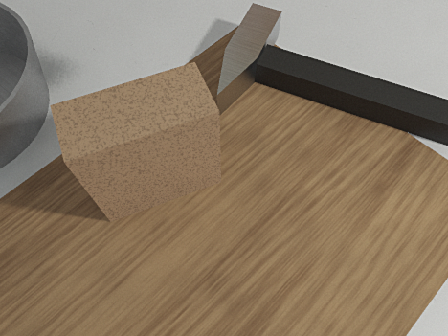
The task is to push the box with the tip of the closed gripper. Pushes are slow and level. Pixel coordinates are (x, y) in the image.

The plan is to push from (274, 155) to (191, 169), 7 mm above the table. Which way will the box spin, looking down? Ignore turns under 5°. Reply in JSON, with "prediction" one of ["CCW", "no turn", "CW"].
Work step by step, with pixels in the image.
In the image, it goes mostly left.
The center of mass is at (148, 149). Projected to the push's height, it's at (157, 175).
The push's line passes through the center of mass.
Pushing left, through the center of mass, slides it with almost no turn.
Answer: {"prediction": "no turn"}
